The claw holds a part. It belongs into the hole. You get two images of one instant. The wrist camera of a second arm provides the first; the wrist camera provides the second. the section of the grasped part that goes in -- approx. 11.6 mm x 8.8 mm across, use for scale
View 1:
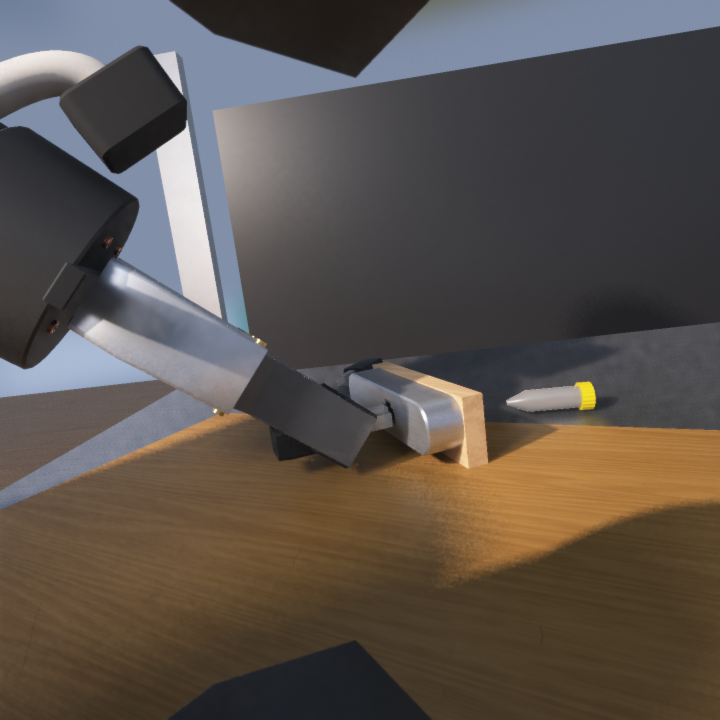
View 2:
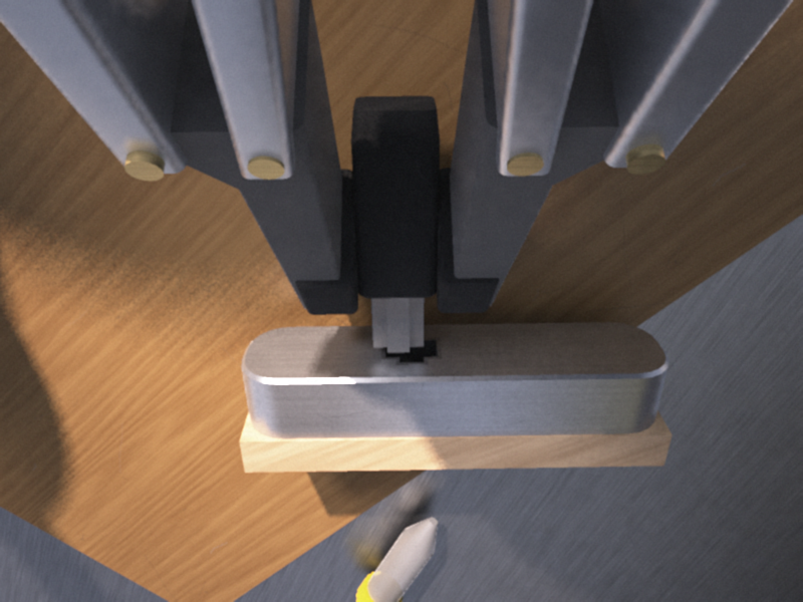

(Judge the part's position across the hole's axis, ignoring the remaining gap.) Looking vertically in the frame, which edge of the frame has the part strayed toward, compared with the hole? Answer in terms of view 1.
The bottom edge
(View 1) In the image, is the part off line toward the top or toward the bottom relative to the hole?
Toward the bottom
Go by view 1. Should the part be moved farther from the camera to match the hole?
Yes
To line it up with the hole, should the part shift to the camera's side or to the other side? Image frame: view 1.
the other side
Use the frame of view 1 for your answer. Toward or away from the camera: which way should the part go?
Away from the camera
